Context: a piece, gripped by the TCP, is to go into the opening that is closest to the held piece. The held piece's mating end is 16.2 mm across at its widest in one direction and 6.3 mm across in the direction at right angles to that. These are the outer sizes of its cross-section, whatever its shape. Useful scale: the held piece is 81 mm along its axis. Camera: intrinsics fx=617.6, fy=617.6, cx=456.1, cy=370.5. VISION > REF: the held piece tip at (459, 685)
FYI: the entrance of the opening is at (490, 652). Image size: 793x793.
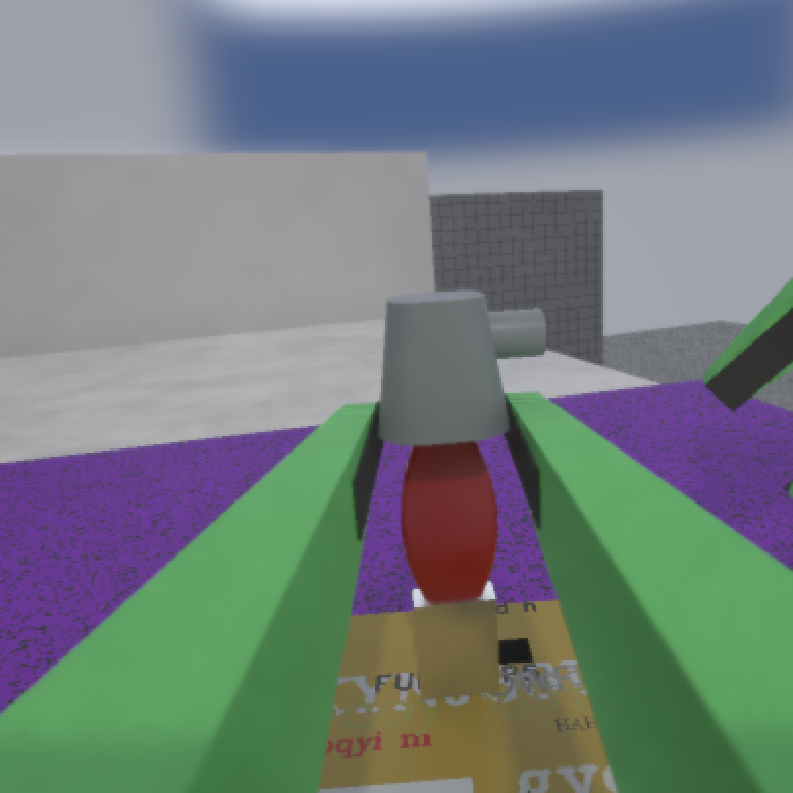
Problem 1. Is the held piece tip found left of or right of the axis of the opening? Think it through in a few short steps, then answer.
Tip at (459, 685), opening at (490, 652)
Gap along the axis ≈ 0.4 mm
Pushed straight in, it lands at (459, 687)
Its miss has a component of 33.0 px left
Scale that way ≈ 4.64 px/mm
Offset = 33.0 / 4.64 = 7.1 mm
=> Left
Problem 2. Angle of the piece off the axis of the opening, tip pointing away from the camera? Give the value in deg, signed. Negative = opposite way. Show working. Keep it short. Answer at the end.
If it were straight, the piece would be seen about 50° from end-on
It's seen about 50° from end-on
Its rear end leans 50 - 50 = 0°
=> 0
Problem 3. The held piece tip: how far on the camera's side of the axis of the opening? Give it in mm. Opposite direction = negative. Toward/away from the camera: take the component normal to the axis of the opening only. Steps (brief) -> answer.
Tip at (459, 685), opening at (490, 652)
Gap along the axis ≈ 0.4 mm
Pushed straight in, it lands at (459, 687)
Its miss has a component of 32.7 px towards the camera
Scale that way ≈ 3.2 px/mm
Offset = 32.7 / 3.2 = 10.2 mm
=> +10.2
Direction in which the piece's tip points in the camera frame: [0.05, 0.97, 0.22]
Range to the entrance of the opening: 15.2 cm
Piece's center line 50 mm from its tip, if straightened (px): (445, 457)
